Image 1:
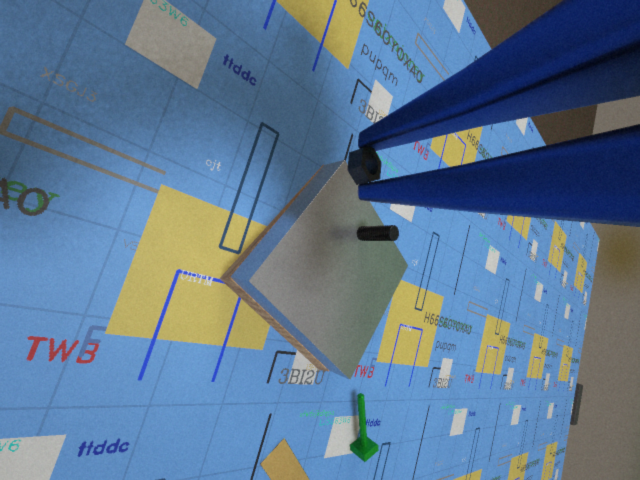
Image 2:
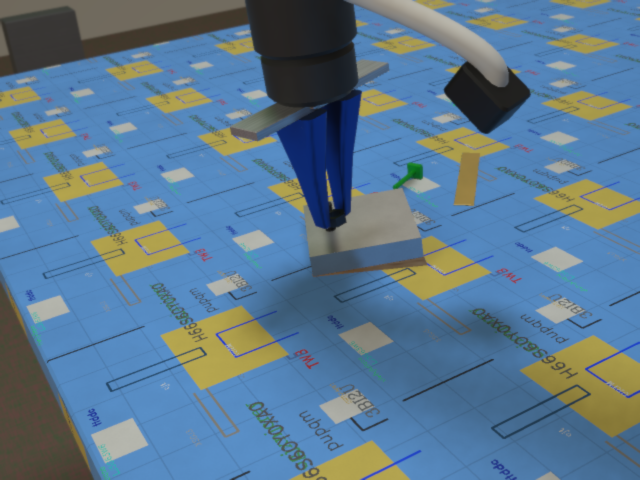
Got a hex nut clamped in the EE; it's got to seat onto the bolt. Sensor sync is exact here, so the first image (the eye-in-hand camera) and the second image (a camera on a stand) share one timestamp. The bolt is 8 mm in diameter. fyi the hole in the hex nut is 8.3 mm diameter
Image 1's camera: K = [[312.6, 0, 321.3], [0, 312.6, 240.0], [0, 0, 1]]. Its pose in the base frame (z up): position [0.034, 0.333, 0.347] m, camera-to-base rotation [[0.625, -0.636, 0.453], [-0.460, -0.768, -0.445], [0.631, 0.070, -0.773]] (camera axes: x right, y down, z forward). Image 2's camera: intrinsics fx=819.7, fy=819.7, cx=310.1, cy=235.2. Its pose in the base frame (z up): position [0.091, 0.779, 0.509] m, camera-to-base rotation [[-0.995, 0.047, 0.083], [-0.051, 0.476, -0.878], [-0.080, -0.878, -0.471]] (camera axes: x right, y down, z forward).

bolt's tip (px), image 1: (394, 233)
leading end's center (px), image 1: (357, 167)
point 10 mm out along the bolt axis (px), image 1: (413, 232)
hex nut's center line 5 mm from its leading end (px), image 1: (368, 165)
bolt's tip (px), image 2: (326, 203)
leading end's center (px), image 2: (337, 222)
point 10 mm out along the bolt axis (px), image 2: (324, 191)
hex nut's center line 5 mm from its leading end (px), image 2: (335, 216)
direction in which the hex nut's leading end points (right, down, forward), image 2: [0.27, 0.84, 0.46]
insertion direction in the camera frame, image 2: [0.17, 0.87, 0.47]
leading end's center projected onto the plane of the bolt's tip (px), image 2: (338, 229)
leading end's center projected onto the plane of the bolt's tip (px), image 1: (348, 169)
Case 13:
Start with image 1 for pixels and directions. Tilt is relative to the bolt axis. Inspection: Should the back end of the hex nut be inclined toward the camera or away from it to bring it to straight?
The back end should be inclined 5° toward the camera.
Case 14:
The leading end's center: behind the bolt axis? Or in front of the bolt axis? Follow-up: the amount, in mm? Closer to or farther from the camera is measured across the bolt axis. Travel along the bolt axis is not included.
in front, 29.6 mm
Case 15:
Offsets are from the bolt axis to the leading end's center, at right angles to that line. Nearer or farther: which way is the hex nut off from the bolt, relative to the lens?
Nearer
